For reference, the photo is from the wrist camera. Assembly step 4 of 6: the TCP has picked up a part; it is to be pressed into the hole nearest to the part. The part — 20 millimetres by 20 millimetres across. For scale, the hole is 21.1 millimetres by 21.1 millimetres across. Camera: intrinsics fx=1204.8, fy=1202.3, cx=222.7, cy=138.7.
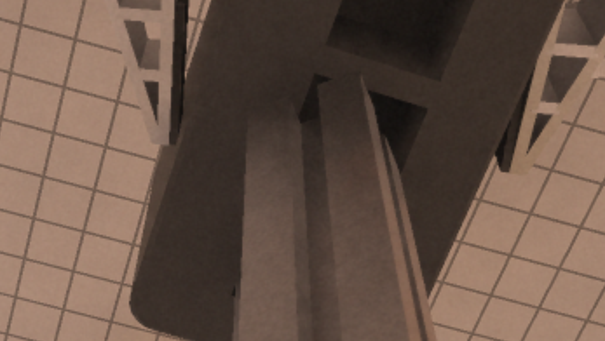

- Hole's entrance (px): x=351, y=143
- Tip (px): x=323, y=140
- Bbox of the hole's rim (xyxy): [275, 73, 428, 209]
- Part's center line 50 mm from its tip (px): x=339, y=294
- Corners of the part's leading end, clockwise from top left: x=248, y=110, x=358, y=69, x=398, y=169, x=290, y=207
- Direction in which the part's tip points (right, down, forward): [0.04, -0.41, 0.91]
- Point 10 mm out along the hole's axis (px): x=354, y=167
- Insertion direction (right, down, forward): [0.04, -0.41, 0.91]
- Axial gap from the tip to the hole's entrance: 7 mm
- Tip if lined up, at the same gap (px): x=353, y=159
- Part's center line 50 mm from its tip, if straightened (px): x=339, y=294
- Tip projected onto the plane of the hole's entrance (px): x=322, y=124

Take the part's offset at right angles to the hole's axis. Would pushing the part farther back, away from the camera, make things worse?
No

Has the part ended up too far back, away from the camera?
No
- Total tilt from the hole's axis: 0 degrees
